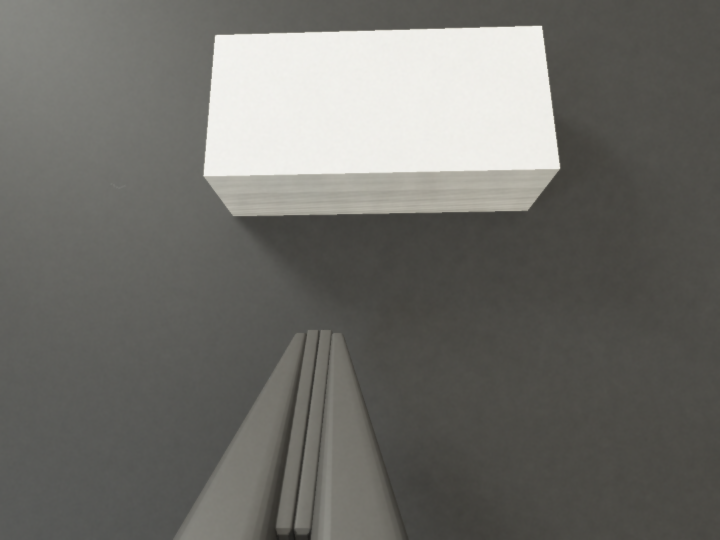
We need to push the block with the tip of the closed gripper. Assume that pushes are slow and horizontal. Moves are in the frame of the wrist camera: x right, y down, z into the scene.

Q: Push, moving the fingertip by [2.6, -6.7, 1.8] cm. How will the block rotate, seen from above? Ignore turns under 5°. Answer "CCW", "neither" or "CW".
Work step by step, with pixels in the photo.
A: The push goes from [321, 350] to [445, 39].
In the photo, it goes mostly up.
The center of mass is at [378, 126]. Projected to the push's height, it's at [378, 113].
The push's line passes right of the center of mass.
Pushing up, right of the center of mass, turns it counterclockwise.
Answer: CCW
